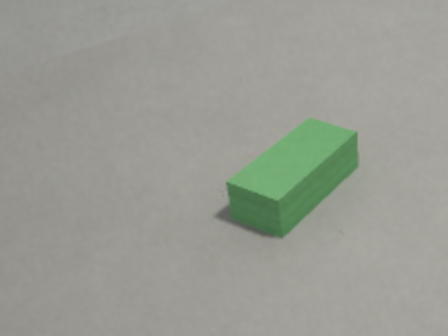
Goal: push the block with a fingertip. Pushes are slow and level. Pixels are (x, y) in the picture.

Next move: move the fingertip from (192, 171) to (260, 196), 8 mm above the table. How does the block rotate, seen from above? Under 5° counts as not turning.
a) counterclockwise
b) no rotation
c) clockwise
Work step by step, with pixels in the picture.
In the picture, it goes mostly right.
The center of mass is at (296, 173).
The push's line passes below the center of mass.
Pushing right, below the center of mass, turns it counterclockwise.
Answer: a
